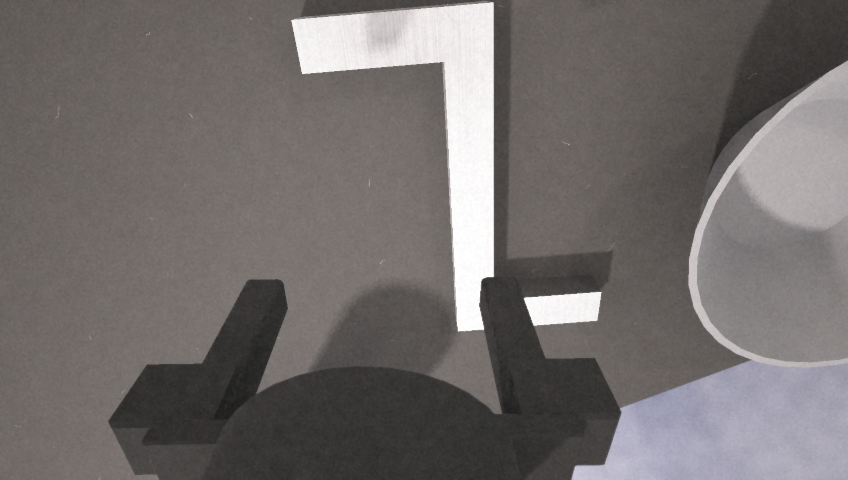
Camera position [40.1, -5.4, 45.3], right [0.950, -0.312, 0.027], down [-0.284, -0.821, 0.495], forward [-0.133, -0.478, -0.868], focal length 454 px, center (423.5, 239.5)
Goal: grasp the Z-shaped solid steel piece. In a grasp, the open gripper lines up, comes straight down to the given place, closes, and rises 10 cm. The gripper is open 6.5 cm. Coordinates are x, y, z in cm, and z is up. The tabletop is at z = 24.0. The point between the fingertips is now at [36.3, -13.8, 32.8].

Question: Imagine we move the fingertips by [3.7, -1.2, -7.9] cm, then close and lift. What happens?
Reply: It's held firmly, and lifts cleanly.

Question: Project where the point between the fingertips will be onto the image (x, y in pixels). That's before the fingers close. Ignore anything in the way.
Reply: [470, 194]

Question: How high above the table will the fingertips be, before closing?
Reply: 0.9 cm
